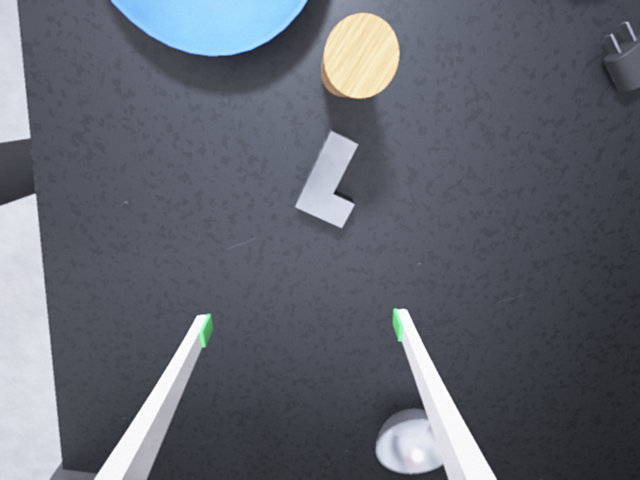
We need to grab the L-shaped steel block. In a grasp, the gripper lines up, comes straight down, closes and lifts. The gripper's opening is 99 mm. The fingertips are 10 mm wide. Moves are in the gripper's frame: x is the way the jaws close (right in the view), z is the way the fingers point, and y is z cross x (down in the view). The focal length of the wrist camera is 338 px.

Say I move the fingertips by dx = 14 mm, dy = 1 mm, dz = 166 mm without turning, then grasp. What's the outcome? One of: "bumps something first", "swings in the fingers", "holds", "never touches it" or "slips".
slips

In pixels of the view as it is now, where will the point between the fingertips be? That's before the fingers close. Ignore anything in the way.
(321, 218)

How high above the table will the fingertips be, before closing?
4 mm

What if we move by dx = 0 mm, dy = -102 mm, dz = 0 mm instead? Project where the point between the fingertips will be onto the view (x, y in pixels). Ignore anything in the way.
(291, 122)

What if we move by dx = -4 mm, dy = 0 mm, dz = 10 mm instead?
(296, 307)
